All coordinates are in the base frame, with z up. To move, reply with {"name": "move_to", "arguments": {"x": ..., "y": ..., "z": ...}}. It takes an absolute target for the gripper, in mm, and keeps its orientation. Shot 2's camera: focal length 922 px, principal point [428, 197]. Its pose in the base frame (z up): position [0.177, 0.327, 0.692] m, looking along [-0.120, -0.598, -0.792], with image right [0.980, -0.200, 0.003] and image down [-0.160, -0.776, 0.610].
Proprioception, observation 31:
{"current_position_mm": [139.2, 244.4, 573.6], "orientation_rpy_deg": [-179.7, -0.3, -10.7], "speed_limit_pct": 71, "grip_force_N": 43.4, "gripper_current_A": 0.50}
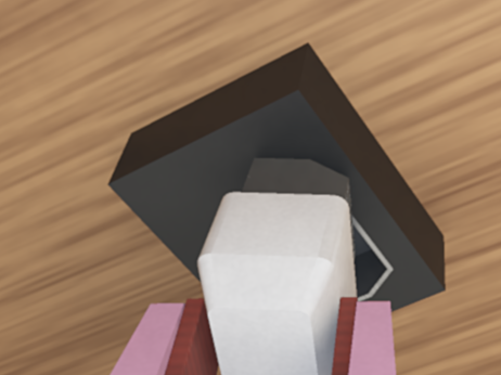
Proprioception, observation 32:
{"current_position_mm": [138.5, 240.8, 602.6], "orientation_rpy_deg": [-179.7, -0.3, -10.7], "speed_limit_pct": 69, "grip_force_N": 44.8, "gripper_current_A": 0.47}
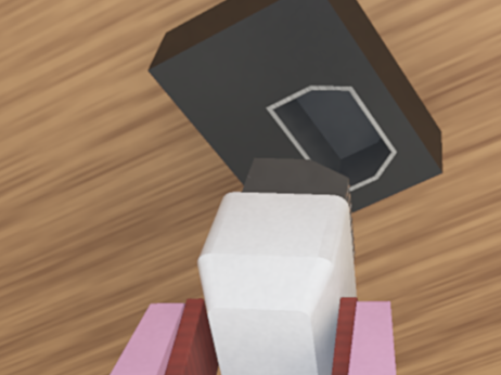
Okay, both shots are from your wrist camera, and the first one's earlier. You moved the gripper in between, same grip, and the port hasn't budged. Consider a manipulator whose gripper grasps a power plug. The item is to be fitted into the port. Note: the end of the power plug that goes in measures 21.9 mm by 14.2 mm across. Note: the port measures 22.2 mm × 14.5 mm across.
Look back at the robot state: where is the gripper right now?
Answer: [138.5, 240.8, 602.6]
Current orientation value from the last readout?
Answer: [-179.7, -0.3, -10.7]
